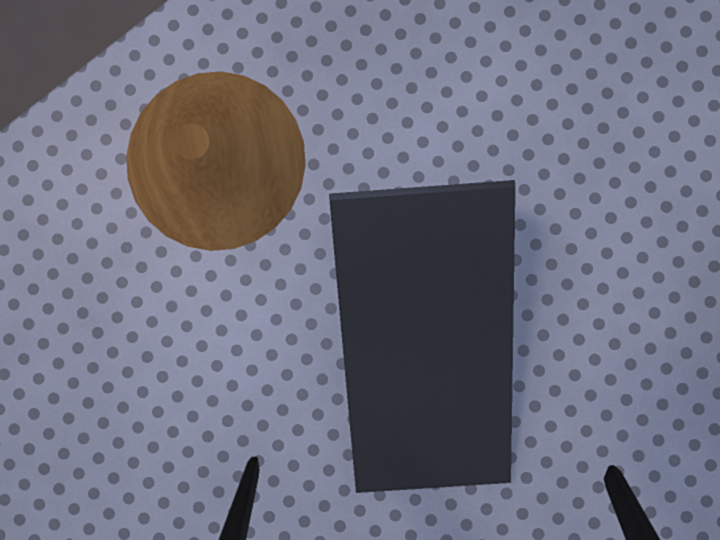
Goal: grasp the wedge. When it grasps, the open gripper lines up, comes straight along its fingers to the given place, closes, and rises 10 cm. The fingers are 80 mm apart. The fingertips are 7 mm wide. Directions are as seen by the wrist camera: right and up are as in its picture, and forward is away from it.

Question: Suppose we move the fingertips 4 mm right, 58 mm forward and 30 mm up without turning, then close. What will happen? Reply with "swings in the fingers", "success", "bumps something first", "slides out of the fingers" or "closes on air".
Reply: success

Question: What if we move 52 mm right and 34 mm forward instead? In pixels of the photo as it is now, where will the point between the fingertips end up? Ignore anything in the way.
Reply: (592, 425)

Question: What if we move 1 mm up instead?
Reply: (431, 465)
